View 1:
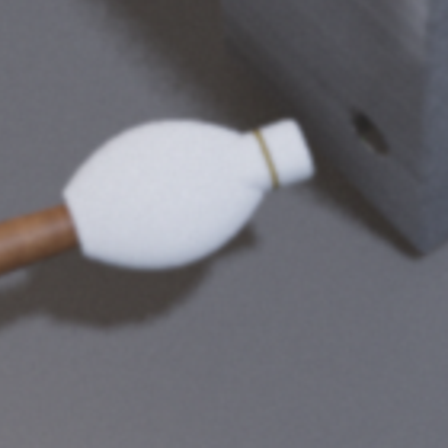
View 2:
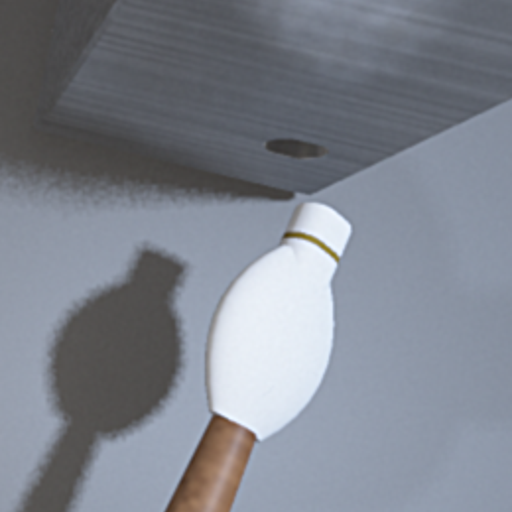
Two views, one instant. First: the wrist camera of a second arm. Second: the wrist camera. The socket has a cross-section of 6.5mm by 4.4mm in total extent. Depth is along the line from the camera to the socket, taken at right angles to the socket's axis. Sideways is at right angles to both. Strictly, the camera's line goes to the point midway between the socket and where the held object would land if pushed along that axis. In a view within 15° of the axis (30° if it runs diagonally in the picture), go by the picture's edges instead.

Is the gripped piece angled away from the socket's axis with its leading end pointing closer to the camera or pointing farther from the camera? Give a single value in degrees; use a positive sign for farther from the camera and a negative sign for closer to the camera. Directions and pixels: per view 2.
7
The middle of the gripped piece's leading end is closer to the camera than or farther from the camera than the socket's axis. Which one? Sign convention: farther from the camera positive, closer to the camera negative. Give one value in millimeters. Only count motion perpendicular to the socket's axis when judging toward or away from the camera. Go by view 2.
-4
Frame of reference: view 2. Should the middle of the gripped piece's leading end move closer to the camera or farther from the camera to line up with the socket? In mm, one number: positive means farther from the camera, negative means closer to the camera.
4
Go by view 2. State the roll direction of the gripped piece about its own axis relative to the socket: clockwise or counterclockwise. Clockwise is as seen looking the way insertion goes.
clockwise
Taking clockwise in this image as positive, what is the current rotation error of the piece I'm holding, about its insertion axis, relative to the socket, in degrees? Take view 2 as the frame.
+22°
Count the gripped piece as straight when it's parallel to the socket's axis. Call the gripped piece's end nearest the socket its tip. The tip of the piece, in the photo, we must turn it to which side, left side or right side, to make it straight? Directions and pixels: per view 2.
left
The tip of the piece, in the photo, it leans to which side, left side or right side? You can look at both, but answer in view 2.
right
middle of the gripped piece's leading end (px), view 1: [301, 148]
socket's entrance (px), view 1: [368, 133]
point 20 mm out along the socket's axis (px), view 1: [210, 230]
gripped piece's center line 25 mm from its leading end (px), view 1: [58, 229]
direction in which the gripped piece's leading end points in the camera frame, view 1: [0.93, -0.30, 0.23]
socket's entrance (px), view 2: [295, 149]
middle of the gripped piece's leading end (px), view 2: [323, 217]
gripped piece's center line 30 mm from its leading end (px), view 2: [207, 489]
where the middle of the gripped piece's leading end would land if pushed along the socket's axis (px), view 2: [333, 133]
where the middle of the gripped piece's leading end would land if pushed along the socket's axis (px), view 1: [374, 104]
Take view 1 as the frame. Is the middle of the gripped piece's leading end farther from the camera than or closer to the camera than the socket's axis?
closer
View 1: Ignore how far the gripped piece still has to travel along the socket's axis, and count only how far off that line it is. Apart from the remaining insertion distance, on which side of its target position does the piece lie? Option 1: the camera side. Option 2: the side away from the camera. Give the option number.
1
